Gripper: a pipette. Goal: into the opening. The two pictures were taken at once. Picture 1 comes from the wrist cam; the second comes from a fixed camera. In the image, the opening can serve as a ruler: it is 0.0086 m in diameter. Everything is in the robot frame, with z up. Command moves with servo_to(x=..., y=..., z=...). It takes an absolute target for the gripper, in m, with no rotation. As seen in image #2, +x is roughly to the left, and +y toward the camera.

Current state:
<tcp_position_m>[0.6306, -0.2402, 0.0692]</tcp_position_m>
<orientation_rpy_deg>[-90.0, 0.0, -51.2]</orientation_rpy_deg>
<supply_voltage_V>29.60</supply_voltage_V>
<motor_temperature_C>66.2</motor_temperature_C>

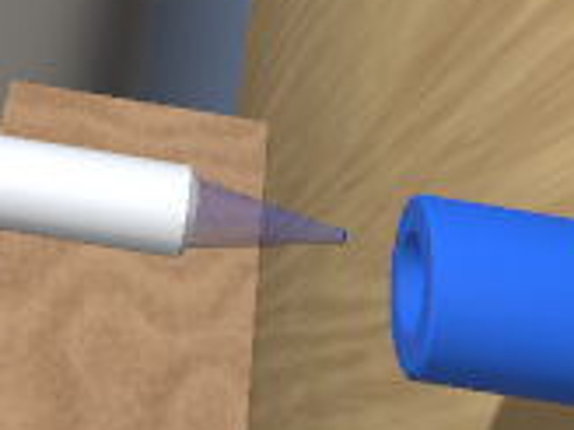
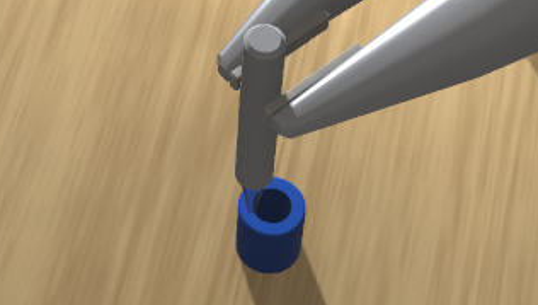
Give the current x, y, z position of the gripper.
[0.6306, -0.2402, 0.0692]

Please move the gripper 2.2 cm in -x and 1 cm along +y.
servo_to(x=0.6086, y=-0.2302, z=0.0692)
